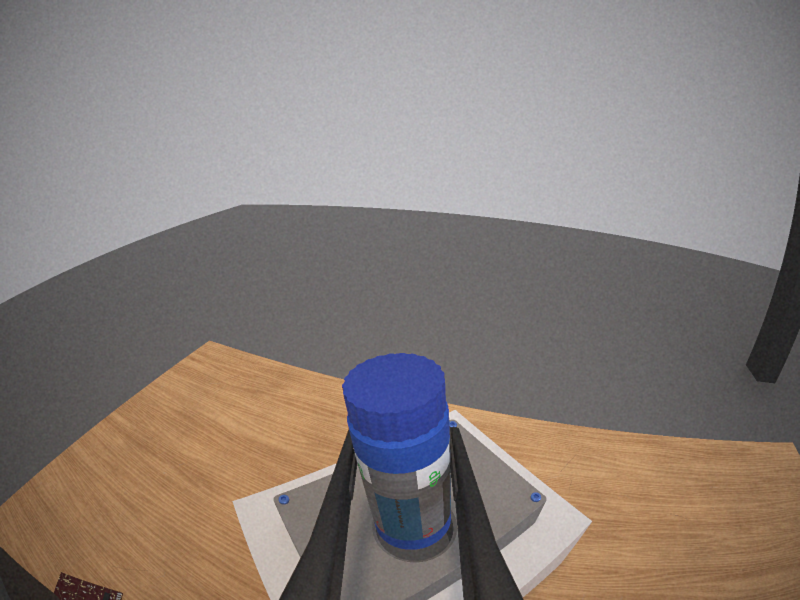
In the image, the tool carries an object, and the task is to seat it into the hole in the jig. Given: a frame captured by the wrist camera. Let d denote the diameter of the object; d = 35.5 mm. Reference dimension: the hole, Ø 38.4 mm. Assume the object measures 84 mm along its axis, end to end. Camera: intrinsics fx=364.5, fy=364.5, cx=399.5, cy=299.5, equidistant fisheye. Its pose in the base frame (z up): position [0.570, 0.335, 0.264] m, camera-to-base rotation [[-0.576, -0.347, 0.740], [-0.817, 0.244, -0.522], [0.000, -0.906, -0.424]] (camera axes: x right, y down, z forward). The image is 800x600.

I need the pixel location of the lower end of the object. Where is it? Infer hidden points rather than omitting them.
[413, 519]
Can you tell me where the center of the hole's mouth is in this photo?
[414, 525]
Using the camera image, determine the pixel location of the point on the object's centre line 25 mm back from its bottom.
[408, 489]
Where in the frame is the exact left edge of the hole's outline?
[376, 523]
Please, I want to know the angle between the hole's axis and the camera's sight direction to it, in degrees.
29
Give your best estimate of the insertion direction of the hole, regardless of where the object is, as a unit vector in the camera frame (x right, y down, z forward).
[0.00, 0.91, 0.42]
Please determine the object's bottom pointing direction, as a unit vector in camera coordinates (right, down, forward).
[0.10, 0.92, 0.39]
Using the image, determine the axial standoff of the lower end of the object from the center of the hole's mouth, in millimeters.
10.1
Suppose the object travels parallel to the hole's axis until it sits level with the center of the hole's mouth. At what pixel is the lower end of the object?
[412, 529]
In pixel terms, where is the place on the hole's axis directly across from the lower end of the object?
[415, 515]
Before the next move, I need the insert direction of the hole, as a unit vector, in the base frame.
[0.00, 0.00, -1.00]
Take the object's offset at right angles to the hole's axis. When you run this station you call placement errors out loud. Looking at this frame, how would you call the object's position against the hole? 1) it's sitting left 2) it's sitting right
1
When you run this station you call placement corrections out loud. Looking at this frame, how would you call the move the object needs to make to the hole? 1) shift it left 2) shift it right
2
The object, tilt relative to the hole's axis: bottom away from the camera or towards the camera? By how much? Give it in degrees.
2° towards
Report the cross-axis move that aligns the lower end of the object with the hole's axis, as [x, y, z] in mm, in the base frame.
[1.2, -2.3, 0.0]
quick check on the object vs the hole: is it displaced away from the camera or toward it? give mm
toward the camera, 2.4 mm
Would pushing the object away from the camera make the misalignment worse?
No
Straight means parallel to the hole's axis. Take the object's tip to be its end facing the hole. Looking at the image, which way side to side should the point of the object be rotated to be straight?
Left
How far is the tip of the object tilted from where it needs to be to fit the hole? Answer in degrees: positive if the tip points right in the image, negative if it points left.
+6°
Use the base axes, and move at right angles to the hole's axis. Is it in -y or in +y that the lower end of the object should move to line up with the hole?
-y
